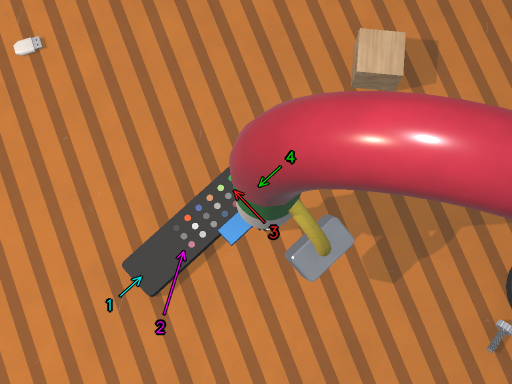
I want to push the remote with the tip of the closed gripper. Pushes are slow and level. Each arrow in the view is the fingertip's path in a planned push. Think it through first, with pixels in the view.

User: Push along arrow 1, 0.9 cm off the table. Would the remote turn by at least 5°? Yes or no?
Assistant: Center of mass: (198, 225)
Path: (120, 296) to (140, 277)
The line of the push goes through the center of mass.
That leaves almost no lever to turn it.
Answer: No
